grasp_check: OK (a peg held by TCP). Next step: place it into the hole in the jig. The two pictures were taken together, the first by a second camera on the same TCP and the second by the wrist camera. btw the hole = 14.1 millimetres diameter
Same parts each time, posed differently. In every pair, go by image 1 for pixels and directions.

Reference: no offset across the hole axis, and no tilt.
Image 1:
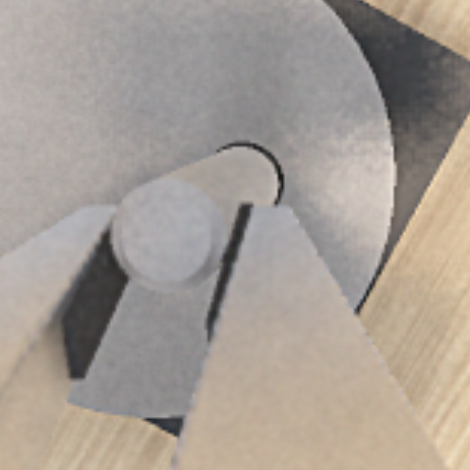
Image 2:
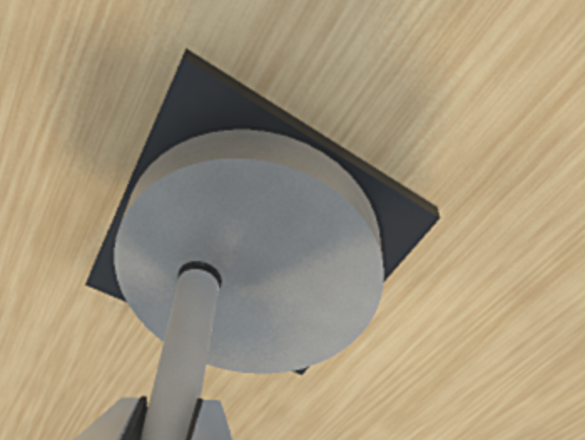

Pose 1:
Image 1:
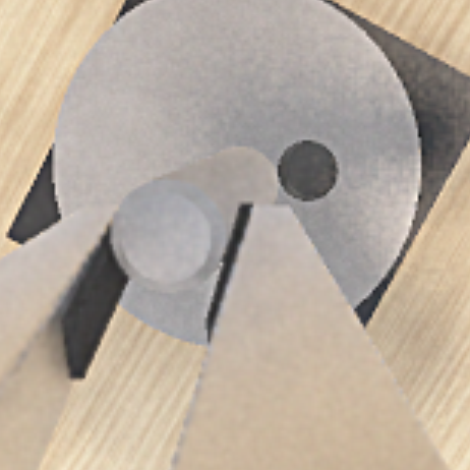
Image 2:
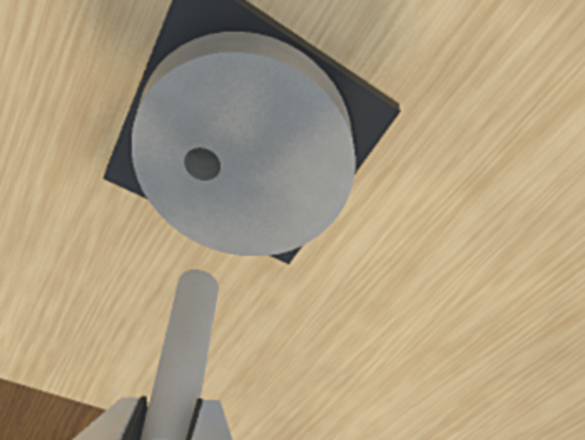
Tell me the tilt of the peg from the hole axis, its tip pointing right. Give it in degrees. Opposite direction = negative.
-2
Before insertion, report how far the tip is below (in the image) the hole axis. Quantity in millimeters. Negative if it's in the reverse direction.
-0.1
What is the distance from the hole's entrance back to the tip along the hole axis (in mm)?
68.8 mm

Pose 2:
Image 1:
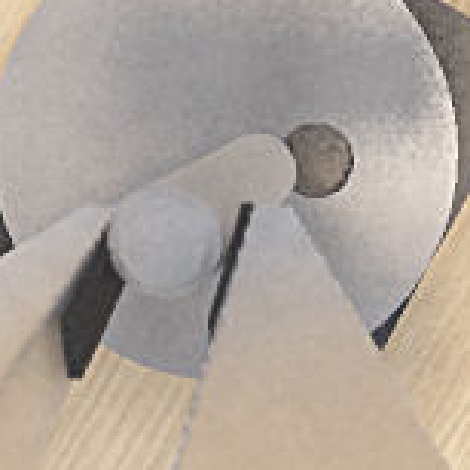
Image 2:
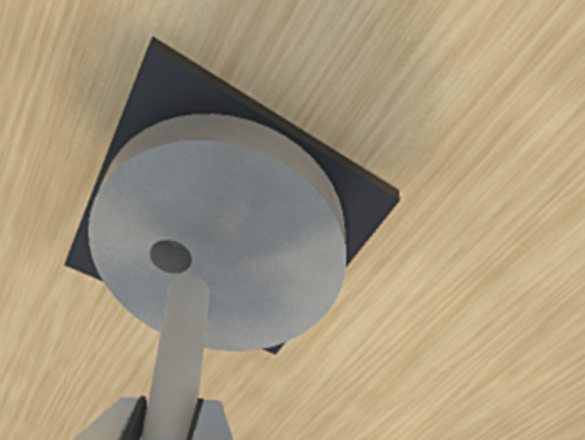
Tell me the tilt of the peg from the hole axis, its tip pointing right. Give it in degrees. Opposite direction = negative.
+3
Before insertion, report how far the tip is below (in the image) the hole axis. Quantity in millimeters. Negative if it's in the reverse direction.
+0.5
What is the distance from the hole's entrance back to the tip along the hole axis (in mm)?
16.5 mm
